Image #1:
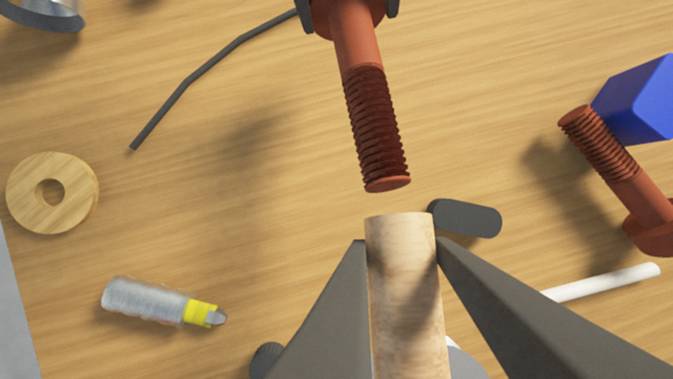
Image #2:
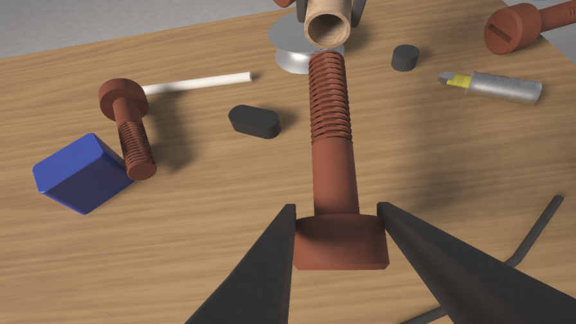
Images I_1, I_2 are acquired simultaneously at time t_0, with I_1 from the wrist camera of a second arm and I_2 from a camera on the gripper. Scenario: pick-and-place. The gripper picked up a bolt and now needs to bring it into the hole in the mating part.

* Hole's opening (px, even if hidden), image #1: (397, 217)
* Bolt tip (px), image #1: (388, 186)
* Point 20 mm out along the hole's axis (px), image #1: (392, 165)
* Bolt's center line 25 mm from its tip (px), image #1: (375, 130)
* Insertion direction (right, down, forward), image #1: [0.05, 0.97, -0.23]
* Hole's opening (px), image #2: (326, 30)
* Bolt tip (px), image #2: (326, 62)
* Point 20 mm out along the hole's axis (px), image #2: (323, 60)
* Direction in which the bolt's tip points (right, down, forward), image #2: [-0.01, -0.93, 0.37]
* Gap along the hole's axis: 14 mm
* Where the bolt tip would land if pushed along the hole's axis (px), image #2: (328, 43)
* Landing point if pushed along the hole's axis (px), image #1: (391, 220)
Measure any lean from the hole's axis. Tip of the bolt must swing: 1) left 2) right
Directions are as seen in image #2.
2
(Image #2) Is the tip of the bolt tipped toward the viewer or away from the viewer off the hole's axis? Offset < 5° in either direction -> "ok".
ok
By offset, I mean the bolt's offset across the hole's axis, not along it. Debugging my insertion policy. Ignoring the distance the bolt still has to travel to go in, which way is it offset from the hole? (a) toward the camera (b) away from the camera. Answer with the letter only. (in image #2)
b
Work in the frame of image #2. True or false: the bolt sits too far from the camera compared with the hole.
True
